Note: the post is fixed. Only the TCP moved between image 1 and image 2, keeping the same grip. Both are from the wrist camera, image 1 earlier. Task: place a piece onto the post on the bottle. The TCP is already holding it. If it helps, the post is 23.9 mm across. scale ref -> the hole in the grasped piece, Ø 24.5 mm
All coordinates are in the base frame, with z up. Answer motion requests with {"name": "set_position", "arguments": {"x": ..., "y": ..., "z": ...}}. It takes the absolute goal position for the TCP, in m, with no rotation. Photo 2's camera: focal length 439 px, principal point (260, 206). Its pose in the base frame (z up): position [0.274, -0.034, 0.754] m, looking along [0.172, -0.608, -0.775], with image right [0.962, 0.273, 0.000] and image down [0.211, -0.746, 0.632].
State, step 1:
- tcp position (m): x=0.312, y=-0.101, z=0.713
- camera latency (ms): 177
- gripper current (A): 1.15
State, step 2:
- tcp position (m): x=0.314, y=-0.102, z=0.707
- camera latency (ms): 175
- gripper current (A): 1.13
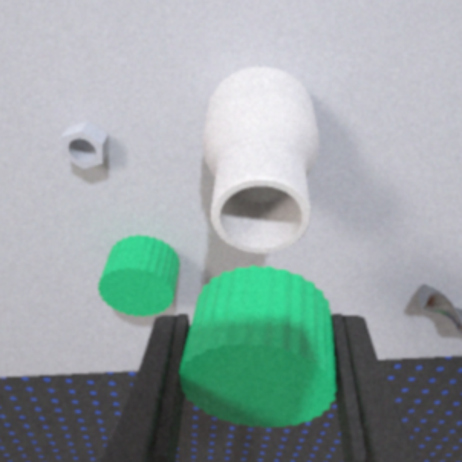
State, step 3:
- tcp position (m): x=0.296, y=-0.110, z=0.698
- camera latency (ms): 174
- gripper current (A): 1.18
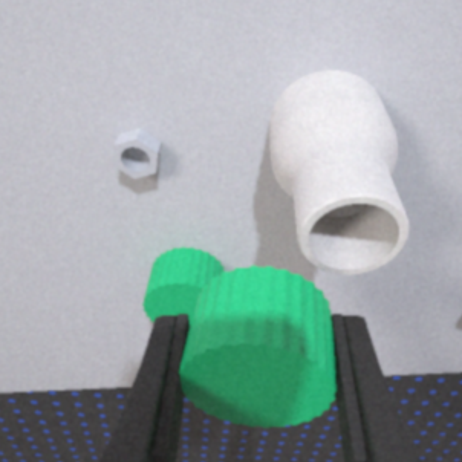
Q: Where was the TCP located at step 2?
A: x=0.314, y=-0.102, z=0.707
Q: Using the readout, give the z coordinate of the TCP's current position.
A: 0.698
